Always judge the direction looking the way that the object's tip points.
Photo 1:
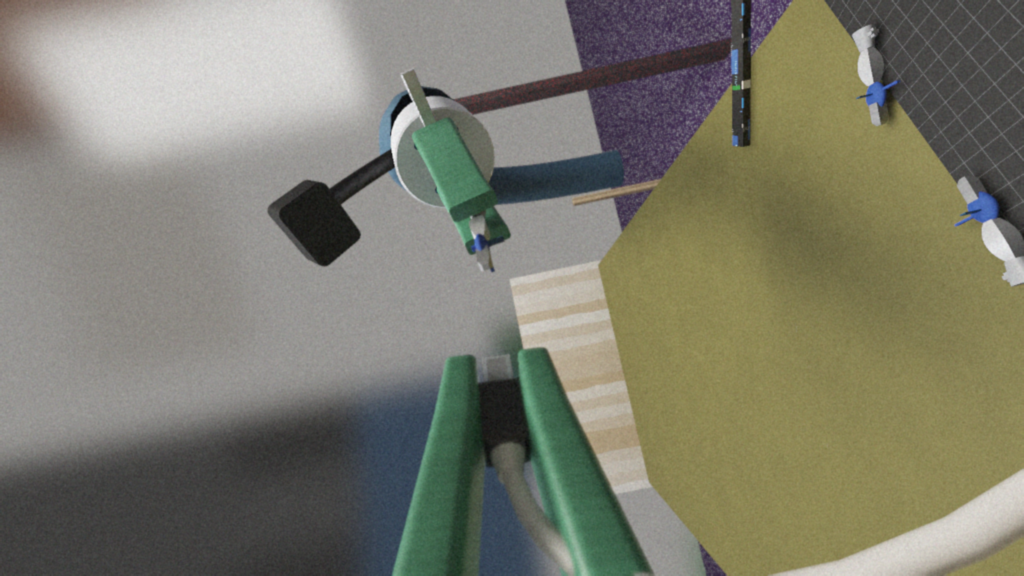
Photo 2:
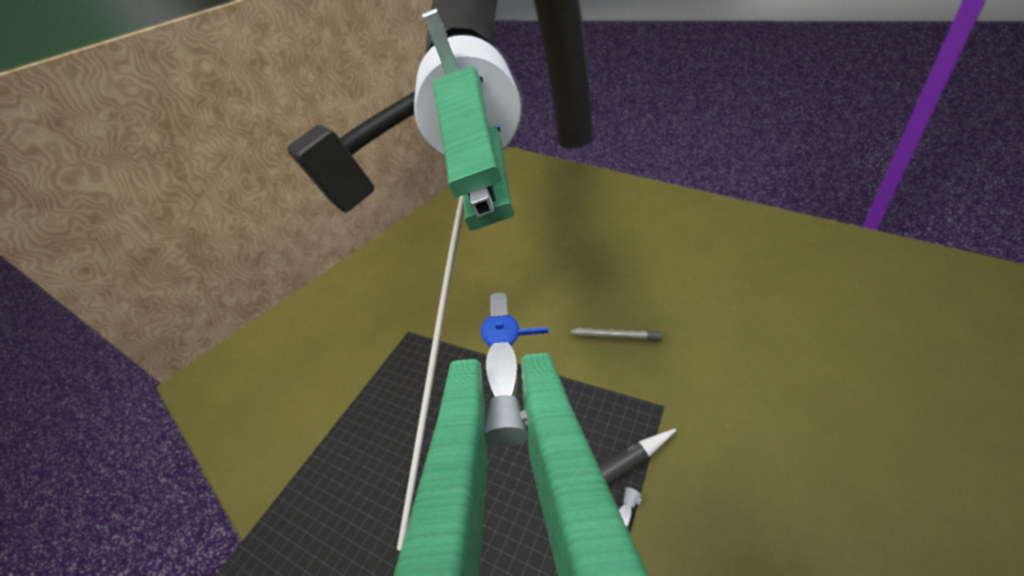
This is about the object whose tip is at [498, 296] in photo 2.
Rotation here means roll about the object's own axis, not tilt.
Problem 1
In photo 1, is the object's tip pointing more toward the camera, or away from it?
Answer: Toward
